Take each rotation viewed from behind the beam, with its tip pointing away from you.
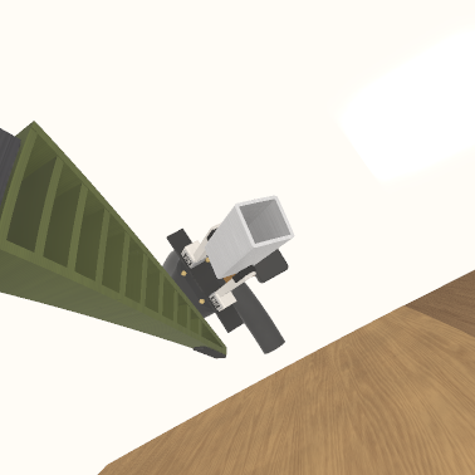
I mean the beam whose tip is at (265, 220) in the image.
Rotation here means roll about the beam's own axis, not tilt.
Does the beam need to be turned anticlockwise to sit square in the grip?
no

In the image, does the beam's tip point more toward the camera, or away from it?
toward
